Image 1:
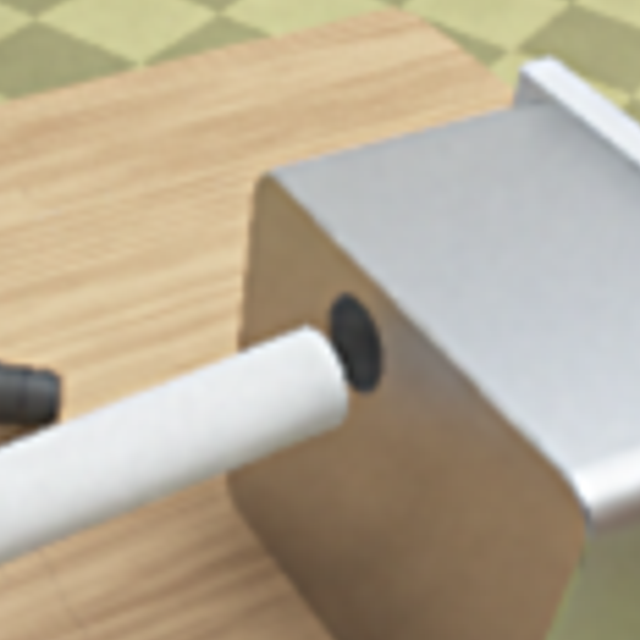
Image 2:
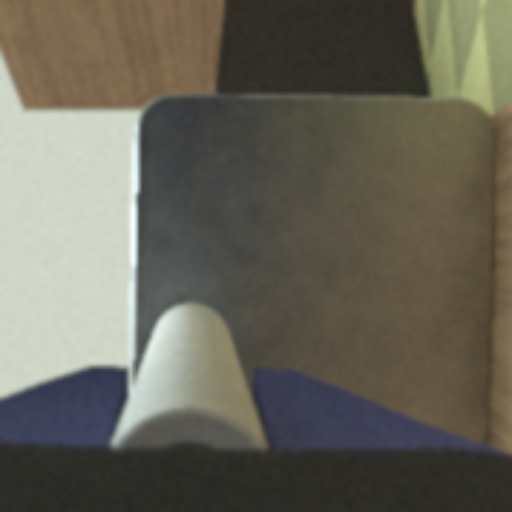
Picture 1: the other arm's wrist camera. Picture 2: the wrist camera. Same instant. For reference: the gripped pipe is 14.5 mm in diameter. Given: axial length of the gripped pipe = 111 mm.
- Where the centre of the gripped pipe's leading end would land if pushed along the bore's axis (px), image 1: (370,361)
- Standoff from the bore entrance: 9 mm
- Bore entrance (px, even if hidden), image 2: (195,358)
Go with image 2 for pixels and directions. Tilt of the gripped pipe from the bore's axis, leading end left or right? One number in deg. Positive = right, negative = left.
-5
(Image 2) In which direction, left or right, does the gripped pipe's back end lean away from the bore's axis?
Right
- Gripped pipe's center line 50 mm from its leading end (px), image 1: (5,505)
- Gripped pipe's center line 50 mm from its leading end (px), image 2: (190,381)
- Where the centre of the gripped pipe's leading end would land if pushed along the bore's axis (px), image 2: (195,336)
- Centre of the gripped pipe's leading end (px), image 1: (319,378)
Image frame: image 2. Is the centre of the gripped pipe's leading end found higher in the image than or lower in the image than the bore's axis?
Higher
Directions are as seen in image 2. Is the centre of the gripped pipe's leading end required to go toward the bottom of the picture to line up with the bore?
Yes
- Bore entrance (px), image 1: (354,344)
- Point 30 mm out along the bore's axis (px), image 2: (179,382)
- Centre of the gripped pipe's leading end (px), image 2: (191,341)
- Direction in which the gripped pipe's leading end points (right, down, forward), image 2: [-0.02, 0.06, 1.00]
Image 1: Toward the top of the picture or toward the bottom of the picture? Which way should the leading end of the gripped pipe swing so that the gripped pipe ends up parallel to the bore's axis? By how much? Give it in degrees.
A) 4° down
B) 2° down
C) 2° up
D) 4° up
A
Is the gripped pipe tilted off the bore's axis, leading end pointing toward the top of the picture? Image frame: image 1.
Yes
